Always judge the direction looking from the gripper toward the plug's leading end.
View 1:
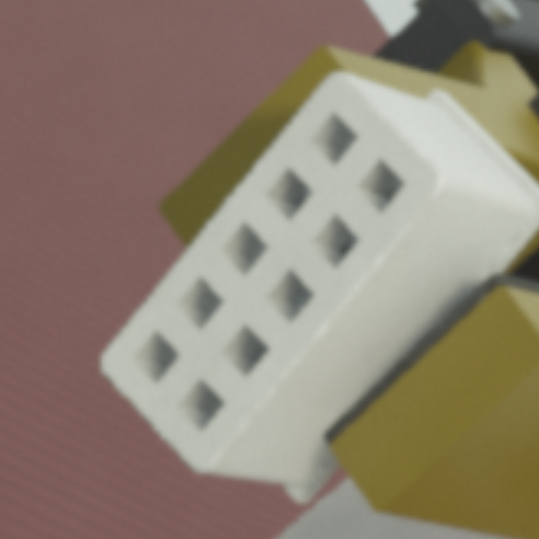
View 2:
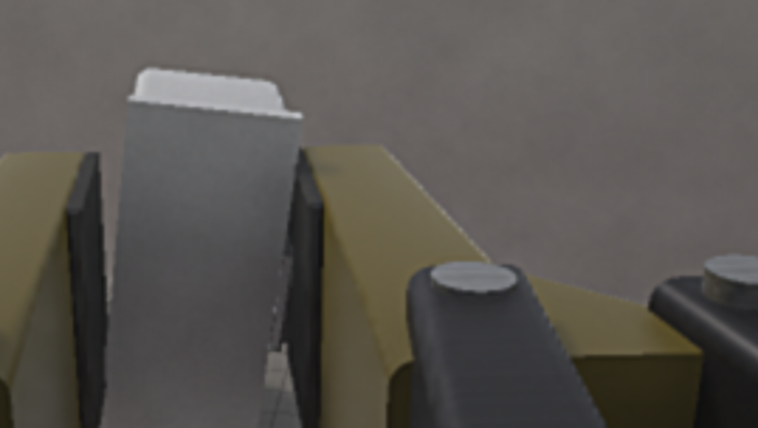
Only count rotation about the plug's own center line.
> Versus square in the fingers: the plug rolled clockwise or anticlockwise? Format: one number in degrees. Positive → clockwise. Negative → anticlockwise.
8

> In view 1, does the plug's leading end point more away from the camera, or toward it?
Toward
